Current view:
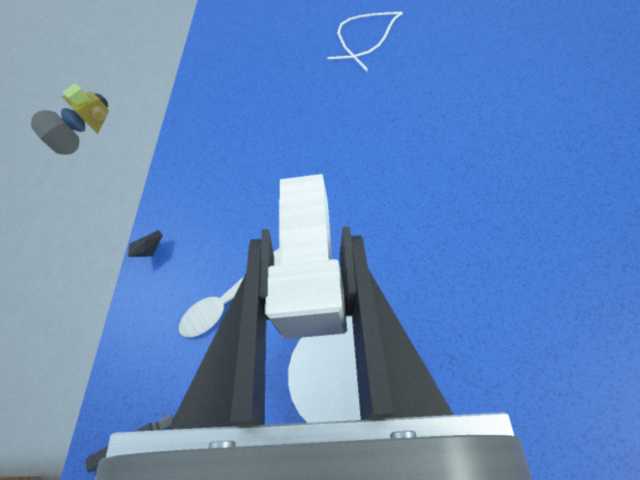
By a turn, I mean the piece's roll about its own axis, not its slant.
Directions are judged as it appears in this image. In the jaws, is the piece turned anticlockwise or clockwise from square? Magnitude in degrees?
anticlockwise, 8 degrees
